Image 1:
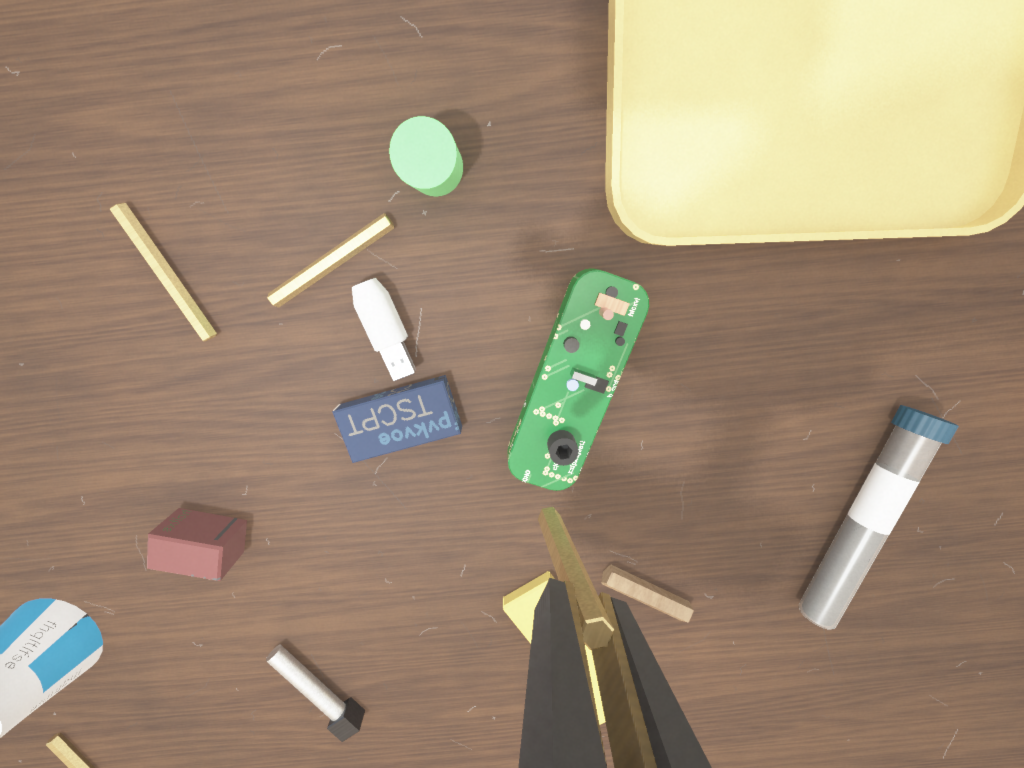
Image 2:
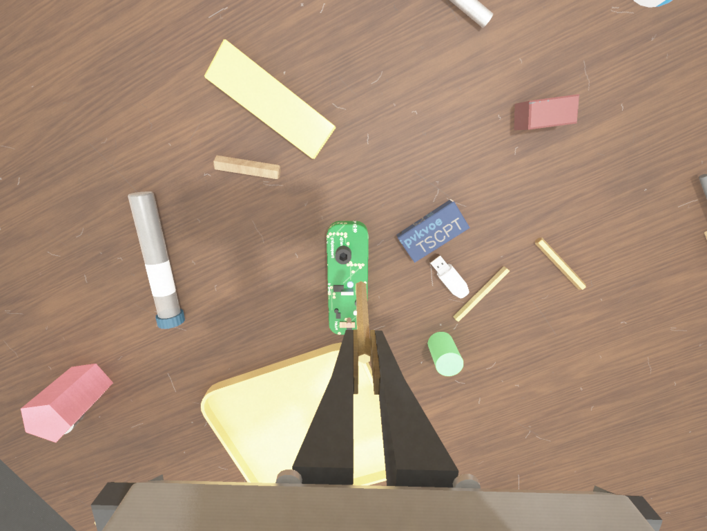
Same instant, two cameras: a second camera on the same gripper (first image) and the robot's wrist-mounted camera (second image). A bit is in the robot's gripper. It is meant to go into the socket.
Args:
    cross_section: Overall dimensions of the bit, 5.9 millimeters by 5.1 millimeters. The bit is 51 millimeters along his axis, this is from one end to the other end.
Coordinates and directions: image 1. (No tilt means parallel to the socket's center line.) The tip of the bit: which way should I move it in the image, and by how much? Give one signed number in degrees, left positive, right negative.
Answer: -5.3°

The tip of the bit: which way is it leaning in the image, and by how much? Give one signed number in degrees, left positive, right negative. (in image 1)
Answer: 5.3°

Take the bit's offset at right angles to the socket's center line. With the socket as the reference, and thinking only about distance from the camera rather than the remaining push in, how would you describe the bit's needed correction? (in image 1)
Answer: Further from the camera

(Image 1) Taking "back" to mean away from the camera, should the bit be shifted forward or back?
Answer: back

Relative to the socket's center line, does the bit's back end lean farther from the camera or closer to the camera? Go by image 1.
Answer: closer

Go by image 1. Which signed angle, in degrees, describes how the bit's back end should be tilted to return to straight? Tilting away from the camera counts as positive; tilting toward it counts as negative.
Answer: +8.7°
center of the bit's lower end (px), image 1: [548, 516]
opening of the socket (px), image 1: [564, 452]
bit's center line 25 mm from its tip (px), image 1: [566, 560]
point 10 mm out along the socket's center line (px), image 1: [567, 464]
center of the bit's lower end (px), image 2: [360, 285]
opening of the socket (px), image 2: [343, 256]
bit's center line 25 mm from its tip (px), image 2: [362, 316]
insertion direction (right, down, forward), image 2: [0.01, -0.34, 0.94]
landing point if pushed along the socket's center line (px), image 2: [359, 255]
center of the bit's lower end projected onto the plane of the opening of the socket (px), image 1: [535, 445]
